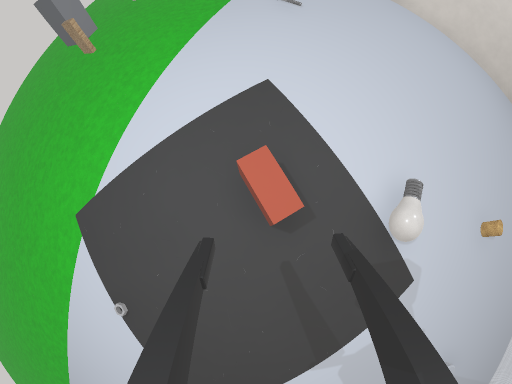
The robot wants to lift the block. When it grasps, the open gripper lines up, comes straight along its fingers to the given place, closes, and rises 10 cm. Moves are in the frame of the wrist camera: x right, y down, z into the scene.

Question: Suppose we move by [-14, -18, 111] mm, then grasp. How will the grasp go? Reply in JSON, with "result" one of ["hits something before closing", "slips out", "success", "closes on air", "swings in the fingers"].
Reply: {"result": "hits something before closing"}

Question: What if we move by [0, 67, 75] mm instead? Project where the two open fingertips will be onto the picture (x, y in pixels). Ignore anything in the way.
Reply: [232, 289] and [299, 287]

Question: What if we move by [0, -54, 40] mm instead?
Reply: [225, 157] and [312, 156]
